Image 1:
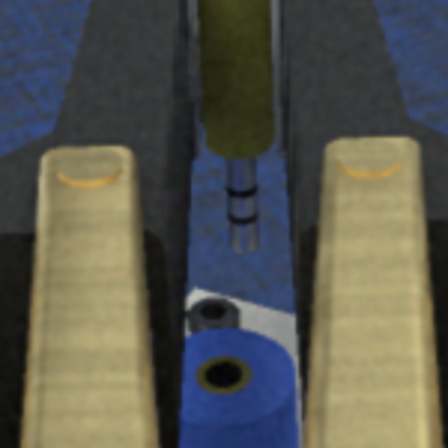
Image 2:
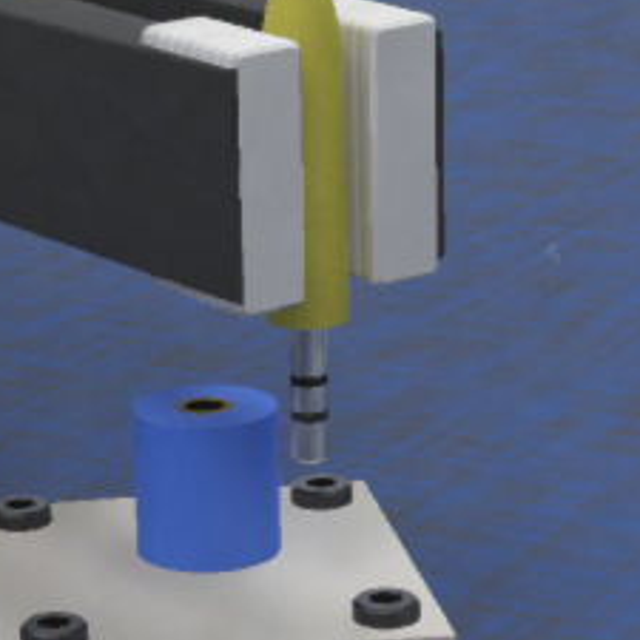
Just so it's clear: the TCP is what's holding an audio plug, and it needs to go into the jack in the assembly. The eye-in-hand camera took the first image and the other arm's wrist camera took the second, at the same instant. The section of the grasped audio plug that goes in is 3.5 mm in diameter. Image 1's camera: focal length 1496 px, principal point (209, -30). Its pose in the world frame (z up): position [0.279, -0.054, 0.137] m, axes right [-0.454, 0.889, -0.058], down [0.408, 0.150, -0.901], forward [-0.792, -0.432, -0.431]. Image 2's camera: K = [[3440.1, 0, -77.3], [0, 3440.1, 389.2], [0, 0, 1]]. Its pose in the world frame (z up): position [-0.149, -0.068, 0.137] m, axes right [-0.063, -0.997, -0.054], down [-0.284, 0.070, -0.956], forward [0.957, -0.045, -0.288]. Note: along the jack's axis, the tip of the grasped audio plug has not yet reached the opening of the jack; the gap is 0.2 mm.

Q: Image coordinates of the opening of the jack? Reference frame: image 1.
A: (223, 375)
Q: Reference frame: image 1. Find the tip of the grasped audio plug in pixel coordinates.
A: (244, 247)
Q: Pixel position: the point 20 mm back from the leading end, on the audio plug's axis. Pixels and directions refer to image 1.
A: (237, 92)
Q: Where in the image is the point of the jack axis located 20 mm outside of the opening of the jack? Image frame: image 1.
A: (212, 209)
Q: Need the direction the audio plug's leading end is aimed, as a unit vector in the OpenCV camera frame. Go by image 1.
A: [0.05, 0.91, 0.41]
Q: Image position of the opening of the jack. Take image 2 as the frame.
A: (204, 406)
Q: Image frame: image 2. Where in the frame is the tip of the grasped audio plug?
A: (310, 459)
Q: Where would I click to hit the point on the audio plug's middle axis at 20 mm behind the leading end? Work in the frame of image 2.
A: (306, 255)
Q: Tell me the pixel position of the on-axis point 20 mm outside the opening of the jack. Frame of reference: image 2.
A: (198, 210)
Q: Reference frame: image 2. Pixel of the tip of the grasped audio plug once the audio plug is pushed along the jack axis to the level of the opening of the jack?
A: (310, 461)
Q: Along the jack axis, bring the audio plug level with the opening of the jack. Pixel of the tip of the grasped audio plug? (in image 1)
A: (244, 248)
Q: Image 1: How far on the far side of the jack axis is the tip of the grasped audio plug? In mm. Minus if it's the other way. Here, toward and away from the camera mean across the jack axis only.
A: 20.8
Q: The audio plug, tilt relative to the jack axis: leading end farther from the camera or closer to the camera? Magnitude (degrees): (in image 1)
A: 1 degree closer
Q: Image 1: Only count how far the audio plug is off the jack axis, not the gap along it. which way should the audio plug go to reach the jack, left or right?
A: left
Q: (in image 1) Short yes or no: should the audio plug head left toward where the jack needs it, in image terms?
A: Yes
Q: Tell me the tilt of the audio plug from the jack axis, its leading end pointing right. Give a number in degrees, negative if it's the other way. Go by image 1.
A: -1
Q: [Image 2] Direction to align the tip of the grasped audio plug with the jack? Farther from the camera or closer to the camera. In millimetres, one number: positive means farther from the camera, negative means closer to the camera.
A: 18.5
